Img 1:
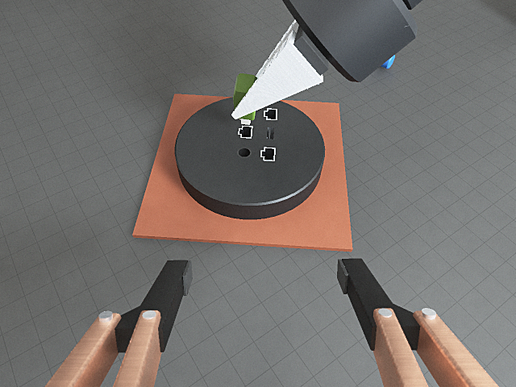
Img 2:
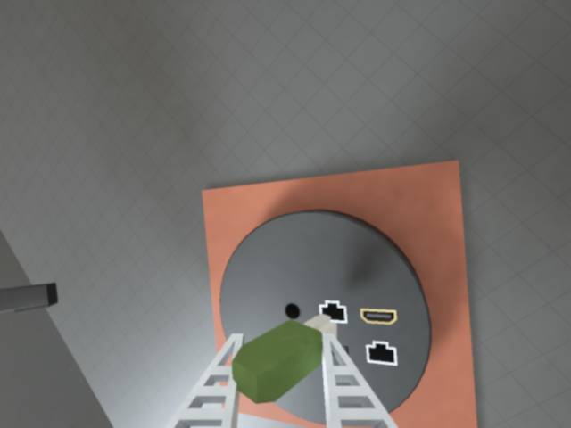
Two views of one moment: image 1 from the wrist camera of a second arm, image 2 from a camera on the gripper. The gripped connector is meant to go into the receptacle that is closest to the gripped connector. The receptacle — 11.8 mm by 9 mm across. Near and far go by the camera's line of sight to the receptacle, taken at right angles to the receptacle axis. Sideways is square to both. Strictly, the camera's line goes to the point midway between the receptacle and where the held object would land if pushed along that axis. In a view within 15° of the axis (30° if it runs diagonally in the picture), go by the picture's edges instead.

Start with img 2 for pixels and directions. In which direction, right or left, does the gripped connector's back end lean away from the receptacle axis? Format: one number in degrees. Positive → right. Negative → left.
-18
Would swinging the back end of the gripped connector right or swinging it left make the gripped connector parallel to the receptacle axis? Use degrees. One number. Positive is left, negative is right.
-18
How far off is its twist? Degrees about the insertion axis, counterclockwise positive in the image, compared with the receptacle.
-5
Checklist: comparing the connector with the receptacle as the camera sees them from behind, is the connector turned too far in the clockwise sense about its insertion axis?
Yes
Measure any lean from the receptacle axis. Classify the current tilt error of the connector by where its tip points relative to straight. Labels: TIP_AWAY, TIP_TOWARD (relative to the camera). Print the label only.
TIP_TOWARD
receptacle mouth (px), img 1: [246, 131]
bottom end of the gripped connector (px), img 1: [246, 117]
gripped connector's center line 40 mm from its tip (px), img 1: [245, 89]
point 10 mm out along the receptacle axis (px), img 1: [246, 122]
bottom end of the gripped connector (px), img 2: [326, 326]
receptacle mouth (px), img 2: [333, 313]
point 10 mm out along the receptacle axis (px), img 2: [328, 321]
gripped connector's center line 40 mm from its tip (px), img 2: [261, 369]
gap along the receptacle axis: 14.8 mm
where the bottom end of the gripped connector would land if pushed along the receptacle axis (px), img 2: [333, 313]
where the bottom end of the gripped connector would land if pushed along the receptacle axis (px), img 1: [246, 131]
